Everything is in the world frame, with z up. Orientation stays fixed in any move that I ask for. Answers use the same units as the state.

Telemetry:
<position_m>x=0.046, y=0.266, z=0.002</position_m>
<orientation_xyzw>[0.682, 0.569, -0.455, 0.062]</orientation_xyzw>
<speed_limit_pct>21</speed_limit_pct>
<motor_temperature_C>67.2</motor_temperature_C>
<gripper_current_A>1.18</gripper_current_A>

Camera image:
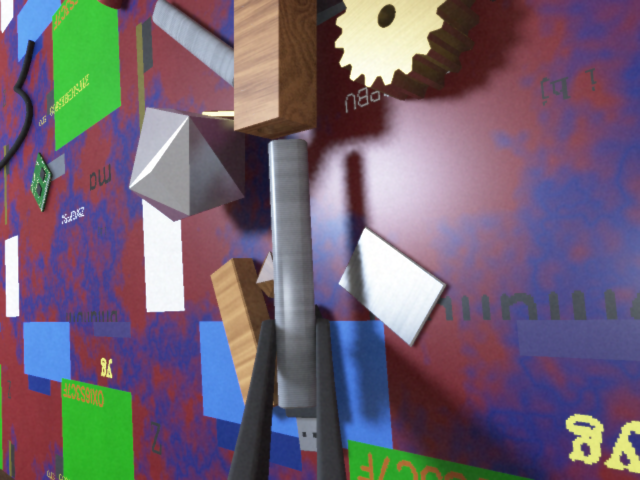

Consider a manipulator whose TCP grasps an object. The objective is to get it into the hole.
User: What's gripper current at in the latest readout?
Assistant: 1.18 A
